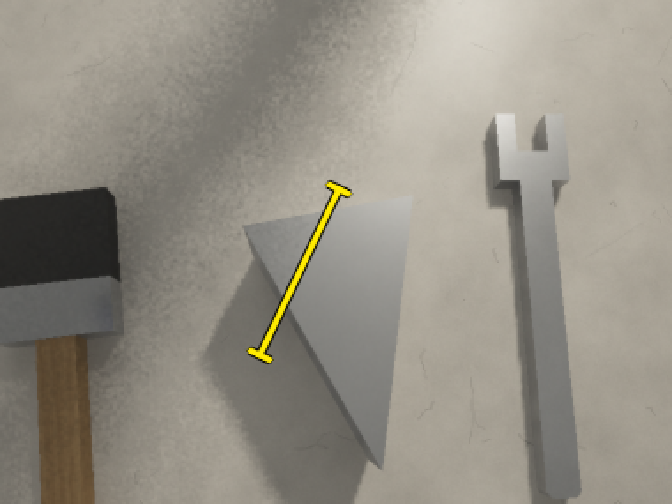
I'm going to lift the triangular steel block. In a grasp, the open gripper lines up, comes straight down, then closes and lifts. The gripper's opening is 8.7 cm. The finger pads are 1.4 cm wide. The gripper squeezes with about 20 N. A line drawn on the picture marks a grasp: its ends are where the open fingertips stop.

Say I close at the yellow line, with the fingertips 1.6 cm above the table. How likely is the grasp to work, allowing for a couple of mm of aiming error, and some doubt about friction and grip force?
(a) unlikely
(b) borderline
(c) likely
a
